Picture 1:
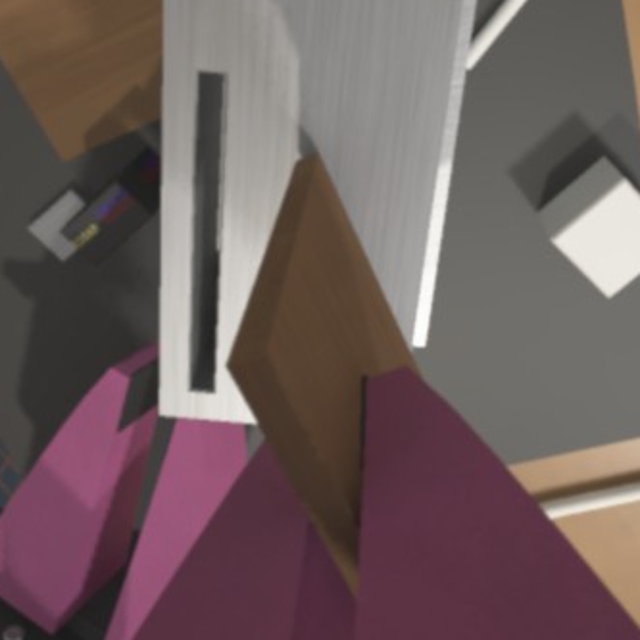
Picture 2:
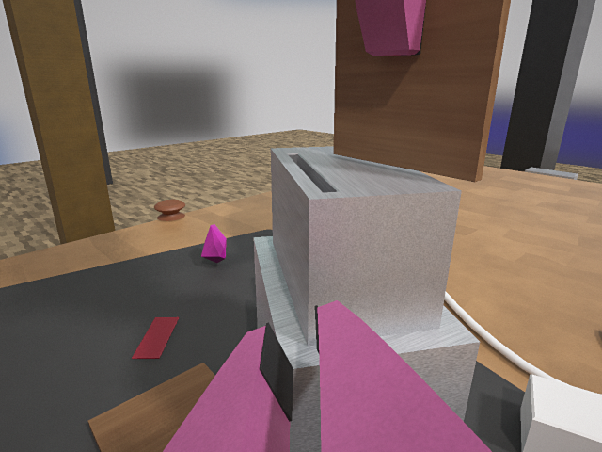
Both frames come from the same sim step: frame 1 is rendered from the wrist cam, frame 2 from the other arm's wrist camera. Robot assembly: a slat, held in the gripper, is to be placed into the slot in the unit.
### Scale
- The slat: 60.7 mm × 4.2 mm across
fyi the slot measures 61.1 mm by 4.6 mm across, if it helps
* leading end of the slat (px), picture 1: [377, 305]
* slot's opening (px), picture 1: [206, 245]
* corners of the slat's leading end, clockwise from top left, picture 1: [296, 160], [318, 151], [448, 432], [427, 439]
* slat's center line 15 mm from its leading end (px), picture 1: [376, 351]
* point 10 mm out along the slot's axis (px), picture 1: [194, 270]
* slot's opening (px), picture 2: [308, 169]
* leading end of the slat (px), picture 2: [396, 165]
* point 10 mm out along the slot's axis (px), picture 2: [308, 141]
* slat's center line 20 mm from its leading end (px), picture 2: [401, 107]
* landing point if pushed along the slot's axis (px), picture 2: [396, 170]
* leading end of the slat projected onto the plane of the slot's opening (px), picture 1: [377, 300]
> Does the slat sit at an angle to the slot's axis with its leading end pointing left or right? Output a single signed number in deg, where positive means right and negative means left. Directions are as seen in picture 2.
0.8
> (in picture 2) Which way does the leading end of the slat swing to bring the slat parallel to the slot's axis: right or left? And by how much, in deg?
0.8° left
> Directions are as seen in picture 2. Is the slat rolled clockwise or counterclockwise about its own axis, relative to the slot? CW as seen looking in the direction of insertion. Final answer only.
counterclockwise
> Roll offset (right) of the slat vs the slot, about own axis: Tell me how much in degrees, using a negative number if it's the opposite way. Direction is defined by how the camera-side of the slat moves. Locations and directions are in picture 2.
28.6
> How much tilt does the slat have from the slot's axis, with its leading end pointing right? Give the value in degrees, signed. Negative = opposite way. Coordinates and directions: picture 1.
0.9
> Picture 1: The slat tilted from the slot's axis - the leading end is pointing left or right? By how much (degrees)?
0.9° right
